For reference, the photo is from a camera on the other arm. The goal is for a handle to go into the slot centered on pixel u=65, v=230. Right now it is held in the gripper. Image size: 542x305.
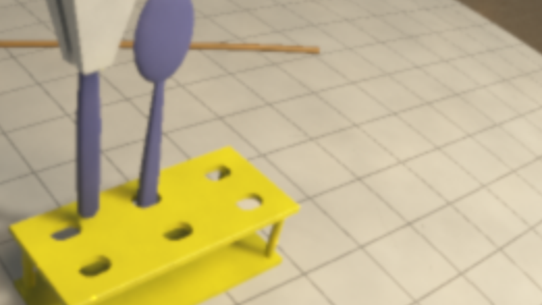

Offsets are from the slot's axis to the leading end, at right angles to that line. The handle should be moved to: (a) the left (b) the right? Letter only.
a
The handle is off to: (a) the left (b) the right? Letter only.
b
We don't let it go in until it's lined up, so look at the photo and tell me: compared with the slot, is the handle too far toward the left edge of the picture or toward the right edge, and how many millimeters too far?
Toward the right edge, 9.3 mm
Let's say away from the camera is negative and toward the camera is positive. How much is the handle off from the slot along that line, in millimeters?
-5.2 mm
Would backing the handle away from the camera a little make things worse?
Yes
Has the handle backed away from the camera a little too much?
Yes
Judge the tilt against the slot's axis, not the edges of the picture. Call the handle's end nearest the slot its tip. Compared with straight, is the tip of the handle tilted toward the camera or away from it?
The tip is tilted 2° away from the camera.
